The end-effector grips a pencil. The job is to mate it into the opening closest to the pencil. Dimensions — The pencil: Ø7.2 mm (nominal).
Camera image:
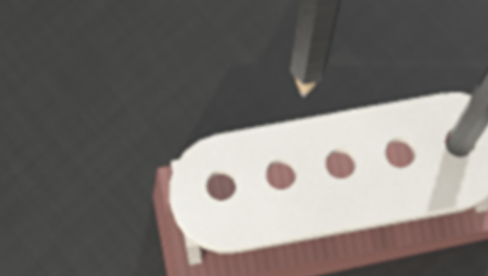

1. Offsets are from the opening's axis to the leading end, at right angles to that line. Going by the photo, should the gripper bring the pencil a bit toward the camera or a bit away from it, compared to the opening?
A bit toward the camera, 4 mm.

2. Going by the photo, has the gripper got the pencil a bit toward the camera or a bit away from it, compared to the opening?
A bit away from the camera, 4 mm.

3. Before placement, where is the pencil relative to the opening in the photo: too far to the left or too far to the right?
It's too far to the right.

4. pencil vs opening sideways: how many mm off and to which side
2 mm, right

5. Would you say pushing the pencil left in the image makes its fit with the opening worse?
No
